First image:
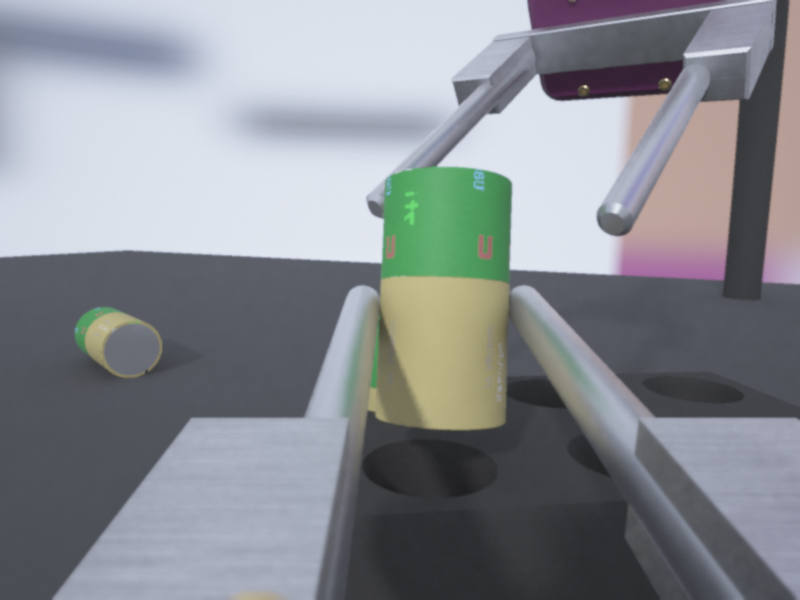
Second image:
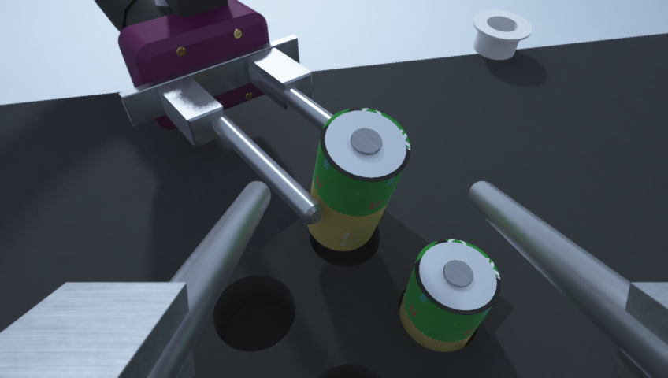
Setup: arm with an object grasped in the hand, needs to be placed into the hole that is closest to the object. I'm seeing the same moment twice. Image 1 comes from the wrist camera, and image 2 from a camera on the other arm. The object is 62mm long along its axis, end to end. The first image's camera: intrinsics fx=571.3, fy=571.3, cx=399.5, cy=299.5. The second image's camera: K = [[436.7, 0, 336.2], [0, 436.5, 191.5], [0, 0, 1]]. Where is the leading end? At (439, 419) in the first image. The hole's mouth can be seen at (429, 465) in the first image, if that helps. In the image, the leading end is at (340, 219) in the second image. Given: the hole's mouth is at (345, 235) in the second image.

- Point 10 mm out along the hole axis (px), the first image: (430, 428)
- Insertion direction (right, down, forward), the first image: [-0.02, 0.99, 0.14]
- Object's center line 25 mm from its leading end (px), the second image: (349, 192)
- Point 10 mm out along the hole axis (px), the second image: (346, 223)
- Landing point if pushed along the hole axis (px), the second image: (339, 235)
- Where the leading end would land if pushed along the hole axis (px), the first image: (438, 468)
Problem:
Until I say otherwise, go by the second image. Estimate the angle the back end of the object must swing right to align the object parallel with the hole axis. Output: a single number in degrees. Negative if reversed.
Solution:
-6
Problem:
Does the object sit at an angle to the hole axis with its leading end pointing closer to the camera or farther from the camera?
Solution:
Farther
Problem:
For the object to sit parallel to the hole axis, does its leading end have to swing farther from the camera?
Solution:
No
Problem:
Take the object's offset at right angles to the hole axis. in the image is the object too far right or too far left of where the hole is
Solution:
too far left
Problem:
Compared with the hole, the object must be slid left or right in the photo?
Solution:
Right
